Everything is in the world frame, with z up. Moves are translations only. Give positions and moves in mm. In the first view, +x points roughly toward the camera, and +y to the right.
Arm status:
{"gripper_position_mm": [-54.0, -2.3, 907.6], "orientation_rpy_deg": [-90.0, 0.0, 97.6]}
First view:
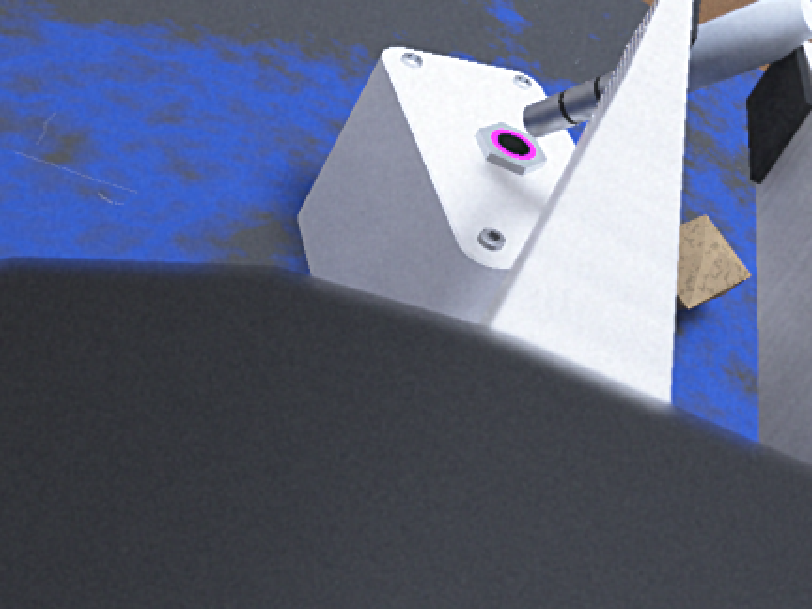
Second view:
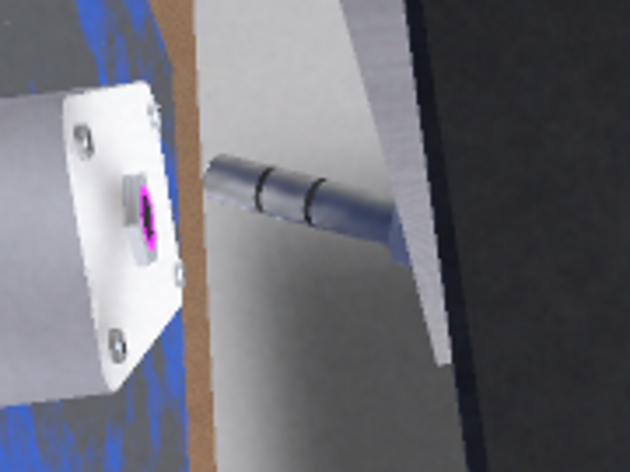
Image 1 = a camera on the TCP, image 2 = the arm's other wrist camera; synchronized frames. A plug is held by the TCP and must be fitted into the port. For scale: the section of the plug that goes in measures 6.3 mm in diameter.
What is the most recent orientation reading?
[-90.0, 0.0, 97.6]
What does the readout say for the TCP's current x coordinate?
-54.0 mm
